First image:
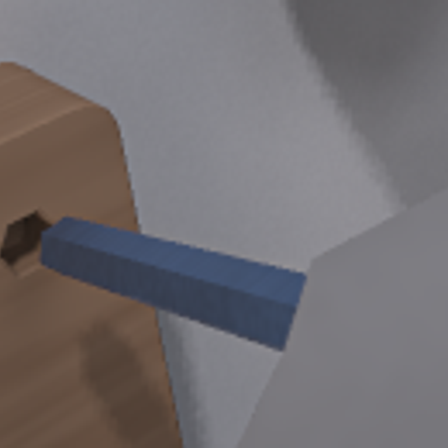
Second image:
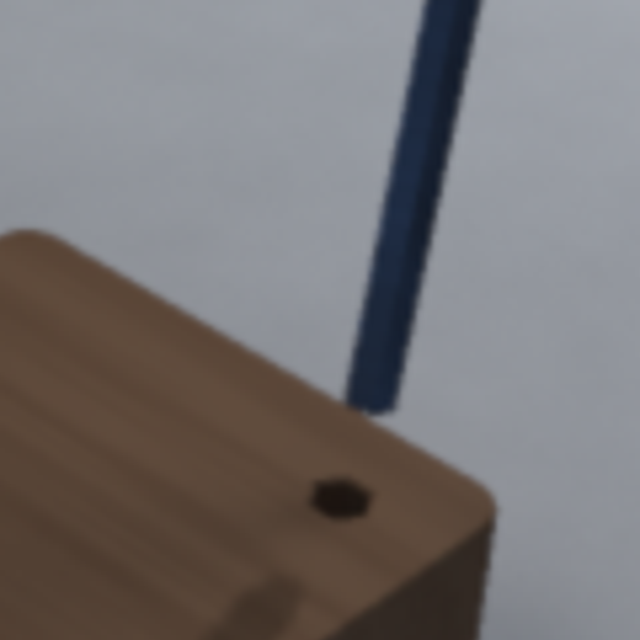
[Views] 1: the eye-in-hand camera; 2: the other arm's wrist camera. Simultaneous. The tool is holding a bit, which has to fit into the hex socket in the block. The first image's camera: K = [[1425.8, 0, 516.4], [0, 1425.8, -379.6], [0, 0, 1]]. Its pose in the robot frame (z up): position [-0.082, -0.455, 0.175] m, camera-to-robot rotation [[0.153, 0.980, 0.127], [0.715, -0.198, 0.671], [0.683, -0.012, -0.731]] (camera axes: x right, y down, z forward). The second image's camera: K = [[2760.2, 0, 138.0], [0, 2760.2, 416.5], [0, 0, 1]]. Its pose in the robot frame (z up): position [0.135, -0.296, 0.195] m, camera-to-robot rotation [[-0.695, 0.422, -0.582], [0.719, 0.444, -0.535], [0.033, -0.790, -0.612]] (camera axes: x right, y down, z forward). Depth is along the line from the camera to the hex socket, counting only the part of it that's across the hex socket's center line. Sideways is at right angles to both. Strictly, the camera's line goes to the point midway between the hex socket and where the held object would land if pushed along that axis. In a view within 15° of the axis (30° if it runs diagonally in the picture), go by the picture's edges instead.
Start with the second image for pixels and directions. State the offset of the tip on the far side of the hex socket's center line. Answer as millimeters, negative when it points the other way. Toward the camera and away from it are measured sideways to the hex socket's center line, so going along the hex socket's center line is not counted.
2.2
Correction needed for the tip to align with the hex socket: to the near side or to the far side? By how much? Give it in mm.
near side, 2.2 mm
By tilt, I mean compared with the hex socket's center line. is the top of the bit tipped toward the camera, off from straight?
no
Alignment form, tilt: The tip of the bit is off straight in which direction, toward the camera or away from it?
The tip is off straight by 15° toward the camera.
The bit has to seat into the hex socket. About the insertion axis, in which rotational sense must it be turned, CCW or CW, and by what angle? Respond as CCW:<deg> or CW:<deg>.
CW:11
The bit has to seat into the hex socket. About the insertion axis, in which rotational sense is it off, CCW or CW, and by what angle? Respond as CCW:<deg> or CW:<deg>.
CCW:11
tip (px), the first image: x=63, y=245
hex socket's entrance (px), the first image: x=29, y=243
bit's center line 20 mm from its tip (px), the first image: x=139, y=267
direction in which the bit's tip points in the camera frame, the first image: [-0.55, 0.26, 0.79]
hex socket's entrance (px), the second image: x=341, y=498
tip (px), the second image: x=369, y=405
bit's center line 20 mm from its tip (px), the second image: x=414, y=185
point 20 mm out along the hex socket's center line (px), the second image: x=359, y=310
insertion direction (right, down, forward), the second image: [-0.03, 0.79, 0.61]
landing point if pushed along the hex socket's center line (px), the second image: x=360, y=484
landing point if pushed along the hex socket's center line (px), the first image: x=23, y=217
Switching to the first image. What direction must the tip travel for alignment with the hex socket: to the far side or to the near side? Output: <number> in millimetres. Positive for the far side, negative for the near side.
2.3
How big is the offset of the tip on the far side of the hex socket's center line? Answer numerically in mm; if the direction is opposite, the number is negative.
-2.3
